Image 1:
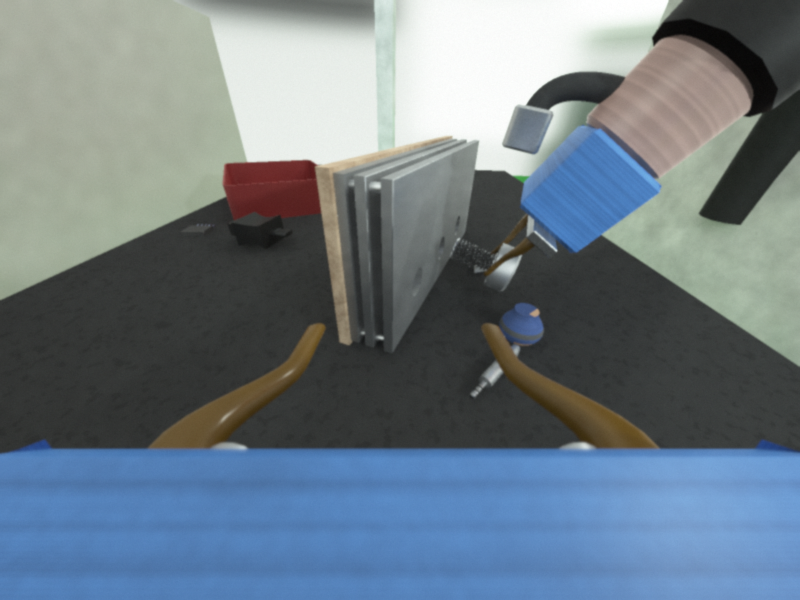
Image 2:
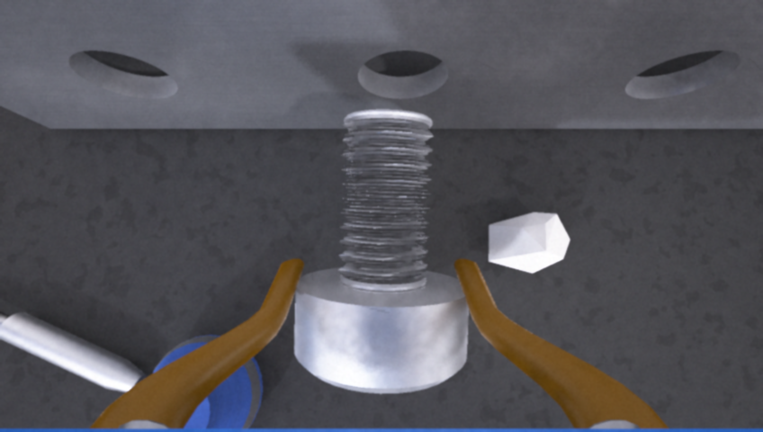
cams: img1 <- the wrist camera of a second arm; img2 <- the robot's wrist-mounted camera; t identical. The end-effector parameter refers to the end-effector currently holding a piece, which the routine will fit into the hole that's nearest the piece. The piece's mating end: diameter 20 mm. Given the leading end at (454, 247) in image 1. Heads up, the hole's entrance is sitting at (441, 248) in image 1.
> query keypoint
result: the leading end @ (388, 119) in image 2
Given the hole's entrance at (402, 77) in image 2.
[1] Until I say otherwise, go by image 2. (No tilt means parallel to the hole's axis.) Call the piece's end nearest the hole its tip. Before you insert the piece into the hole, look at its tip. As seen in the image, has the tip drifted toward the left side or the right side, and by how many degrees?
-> The right side, 2 degrees

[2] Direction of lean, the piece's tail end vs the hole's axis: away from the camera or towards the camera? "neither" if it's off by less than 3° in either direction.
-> away

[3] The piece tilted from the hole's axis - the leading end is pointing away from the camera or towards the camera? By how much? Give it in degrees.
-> 12° towards

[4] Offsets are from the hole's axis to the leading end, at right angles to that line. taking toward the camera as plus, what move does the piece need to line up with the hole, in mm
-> -4 mm
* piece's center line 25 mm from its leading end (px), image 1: (481, 259)
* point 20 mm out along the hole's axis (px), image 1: (463, 252)
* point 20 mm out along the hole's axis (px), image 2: (403, 159)
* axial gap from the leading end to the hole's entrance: 12 mm
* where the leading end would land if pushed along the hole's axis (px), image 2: (387, 68)
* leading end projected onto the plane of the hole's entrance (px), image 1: (440, 245)
